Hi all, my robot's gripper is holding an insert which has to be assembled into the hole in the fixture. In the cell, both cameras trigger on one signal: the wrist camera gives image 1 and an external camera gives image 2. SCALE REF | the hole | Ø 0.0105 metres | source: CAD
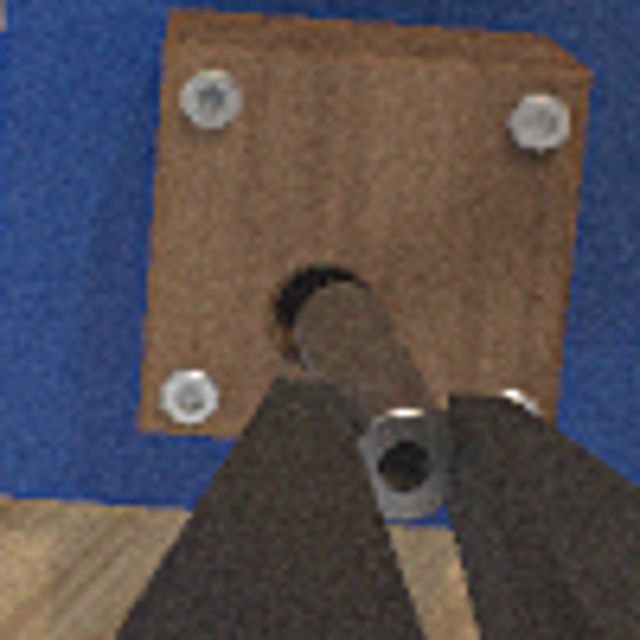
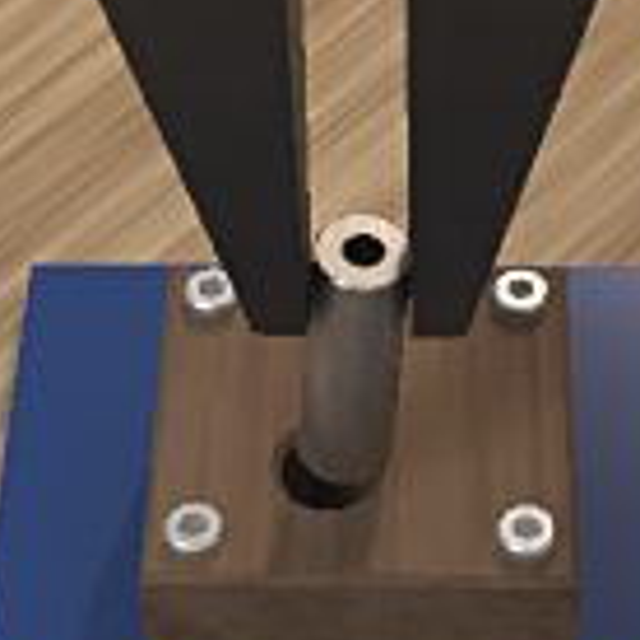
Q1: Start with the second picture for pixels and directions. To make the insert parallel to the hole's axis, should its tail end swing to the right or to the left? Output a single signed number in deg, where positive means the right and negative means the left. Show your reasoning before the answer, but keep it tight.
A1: Tip at (344, 446)
30 mm back along its center line: (363, 257)
If it were straight, that would be at (337, 256)
The difference has a component of 25.4 px to the right
At about 9.94 px/mm, that's 25.4 / 9.94 = 2.6 mm
Its tail end leans asin(2.6 / 30) = 5° that way, so its tip points to the left
Answer: -5
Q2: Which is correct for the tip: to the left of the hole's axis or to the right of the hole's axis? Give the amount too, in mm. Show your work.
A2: Tip at (344, 446), hole at (328, 464)
Gap along the axis ≈ 3.1 mm
Pushed straight in, it lands at (345, 464)
Its miss has a component of 17.3 px to the right
Scale that way ≈ 9.23 px/mm
Offset = 17.3 / 9.23 = 1.9 mm
Answer: 1.9 mm right
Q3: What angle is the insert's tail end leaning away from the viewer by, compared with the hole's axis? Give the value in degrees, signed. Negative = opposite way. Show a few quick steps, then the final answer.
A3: If it were straight, the insert would be seen about 39° from end-on
It's seen about 39° from end-on
Its tail end leans 39 - 39 = 0°
Answer: 0
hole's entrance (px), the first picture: (322, 317)
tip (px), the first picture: (342, 328)
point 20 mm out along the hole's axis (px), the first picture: (338, 395)
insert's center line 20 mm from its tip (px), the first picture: (379, 410)
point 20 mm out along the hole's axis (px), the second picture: (322, 342)
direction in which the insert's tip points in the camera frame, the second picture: [-0.05, 0.74, 0.67]
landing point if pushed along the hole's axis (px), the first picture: (339, 317)
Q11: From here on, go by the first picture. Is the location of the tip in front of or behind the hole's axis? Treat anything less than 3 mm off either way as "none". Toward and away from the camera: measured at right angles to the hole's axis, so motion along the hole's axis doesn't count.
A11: none
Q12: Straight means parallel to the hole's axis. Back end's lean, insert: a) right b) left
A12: a
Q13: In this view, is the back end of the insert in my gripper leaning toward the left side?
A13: No
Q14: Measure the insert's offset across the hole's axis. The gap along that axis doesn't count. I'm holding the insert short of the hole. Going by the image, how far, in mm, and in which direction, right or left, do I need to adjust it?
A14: 1.8 mm, left
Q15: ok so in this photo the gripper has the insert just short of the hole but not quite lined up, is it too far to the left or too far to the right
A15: too far to the right
